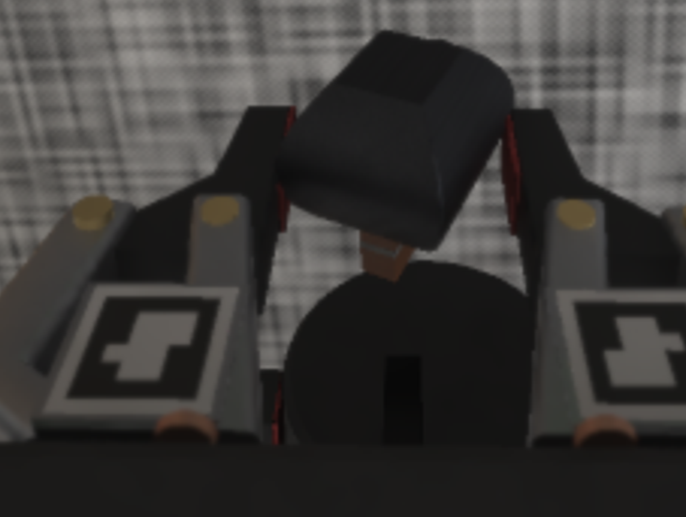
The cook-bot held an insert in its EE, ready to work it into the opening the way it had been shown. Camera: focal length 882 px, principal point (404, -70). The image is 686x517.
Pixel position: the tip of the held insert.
(402, 239)

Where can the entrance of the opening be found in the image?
(403, 402)

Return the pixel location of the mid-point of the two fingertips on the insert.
(399, 135)

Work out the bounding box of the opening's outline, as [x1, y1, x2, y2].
[382, 355, 423, 456]

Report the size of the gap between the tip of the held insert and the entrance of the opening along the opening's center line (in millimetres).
28.3 mm

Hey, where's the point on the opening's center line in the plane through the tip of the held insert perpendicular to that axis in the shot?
(404, 263)

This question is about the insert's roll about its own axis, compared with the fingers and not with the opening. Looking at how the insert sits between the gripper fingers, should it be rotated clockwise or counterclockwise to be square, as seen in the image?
Counterclockwise

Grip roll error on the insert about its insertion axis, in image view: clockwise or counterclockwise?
clockwise

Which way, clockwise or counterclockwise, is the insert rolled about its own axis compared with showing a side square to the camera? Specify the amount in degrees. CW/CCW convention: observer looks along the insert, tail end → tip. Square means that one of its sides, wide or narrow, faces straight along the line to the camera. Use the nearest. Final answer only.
clockwise, 24.7°

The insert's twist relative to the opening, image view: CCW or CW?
CW

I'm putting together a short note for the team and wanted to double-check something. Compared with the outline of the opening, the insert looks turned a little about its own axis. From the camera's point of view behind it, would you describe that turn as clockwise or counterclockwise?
Clockwise

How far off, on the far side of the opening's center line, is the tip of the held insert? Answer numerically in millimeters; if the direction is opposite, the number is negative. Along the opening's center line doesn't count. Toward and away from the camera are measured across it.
4.9

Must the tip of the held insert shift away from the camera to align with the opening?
no

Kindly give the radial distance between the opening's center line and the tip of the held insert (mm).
4.9 mm
